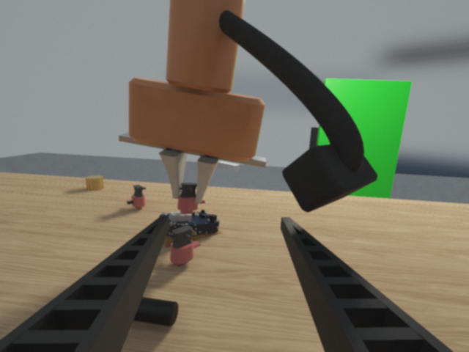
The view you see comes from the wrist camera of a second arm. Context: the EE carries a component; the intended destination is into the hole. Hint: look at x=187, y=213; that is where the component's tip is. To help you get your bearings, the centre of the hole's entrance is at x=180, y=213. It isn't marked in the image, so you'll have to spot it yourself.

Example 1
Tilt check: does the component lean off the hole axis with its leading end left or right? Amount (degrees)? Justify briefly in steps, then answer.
Leading end at x=187, y=213
30 mm back along its center line: x=189, y=184
If it were straight, that would be at x=191, y=184
The difference has a component of 1.9 px left
At about 1.03 px/mm, that's 1.9 / 1.03 = 1.8 mm
Its rear end leans asin(1.8 / 30) = 3° that way, so its leading end points right
Final answer: 3° right

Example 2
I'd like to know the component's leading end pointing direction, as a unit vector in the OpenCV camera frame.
[-0.10, 0.98, 0.17]

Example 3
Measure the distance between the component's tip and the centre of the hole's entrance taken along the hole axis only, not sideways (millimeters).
2.6

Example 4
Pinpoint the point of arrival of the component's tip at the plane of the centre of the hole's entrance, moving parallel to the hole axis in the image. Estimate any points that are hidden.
x=186, y=215
